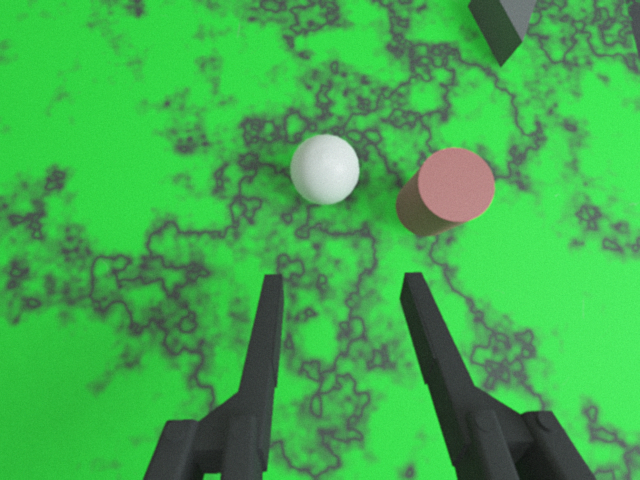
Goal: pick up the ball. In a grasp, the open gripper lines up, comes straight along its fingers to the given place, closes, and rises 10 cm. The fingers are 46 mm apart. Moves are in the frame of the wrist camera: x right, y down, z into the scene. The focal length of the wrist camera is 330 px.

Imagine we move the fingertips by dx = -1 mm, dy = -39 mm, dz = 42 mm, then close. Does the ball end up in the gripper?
No.

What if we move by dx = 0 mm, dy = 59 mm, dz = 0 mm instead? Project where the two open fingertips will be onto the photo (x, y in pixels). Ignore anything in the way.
[283, 440] and [401, 437]

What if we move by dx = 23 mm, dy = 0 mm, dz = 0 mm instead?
[344, 287] and [461, 285]
